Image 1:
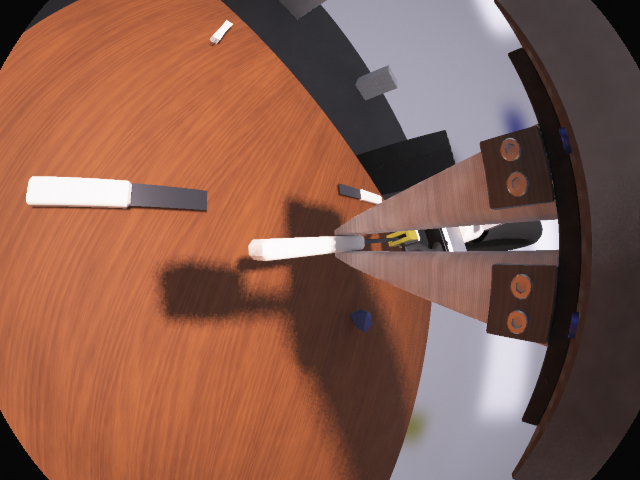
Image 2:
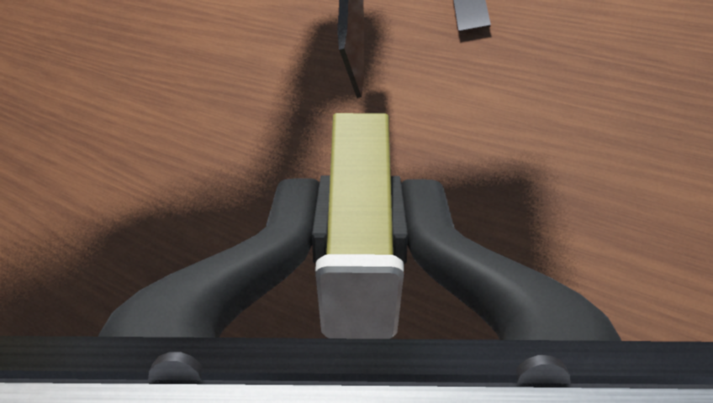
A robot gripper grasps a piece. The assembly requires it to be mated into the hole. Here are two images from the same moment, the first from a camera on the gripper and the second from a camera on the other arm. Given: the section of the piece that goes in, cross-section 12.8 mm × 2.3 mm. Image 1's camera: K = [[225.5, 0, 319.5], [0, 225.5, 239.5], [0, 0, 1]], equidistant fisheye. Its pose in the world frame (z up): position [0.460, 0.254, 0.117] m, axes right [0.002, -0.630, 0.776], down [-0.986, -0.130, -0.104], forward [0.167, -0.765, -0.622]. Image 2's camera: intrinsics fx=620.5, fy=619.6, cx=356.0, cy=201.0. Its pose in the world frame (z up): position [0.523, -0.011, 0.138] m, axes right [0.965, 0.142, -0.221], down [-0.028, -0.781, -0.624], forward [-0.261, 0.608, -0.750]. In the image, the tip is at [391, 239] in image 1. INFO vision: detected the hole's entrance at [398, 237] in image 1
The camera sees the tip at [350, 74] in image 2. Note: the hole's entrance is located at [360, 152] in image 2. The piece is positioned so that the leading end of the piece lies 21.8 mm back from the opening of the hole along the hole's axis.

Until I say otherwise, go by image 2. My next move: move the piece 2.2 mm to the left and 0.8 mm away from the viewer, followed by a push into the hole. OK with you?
Not yet. That move goes the wrong way. Tilt the piece's tail end 7.0 degrees toward the viewer, pivoting on its tip. Twist it 16.8 degrees anticlockwise, as seen from its tail end. Shift the piece 2.2 mm to the right and 0.8 mm away from the viewer. Then slide it straight in.

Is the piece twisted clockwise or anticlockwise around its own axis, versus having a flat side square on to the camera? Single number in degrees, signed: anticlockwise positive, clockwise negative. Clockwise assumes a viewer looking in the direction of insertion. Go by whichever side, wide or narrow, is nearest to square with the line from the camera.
-18.2
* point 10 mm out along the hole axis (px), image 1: [394, 237]
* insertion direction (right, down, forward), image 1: [0.60, 0.01, 0.80]
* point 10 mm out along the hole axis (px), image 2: [360, 115]
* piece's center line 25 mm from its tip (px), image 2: [352, 16]
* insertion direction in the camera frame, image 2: [-0.01, 0.79, -0.61]
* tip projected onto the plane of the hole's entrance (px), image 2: [349, 149]
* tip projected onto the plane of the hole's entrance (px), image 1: [399, 239]

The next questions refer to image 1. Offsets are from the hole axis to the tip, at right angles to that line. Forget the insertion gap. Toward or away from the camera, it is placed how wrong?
Too much toward the camera

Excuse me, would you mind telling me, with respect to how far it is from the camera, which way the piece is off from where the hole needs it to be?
Too near the camera
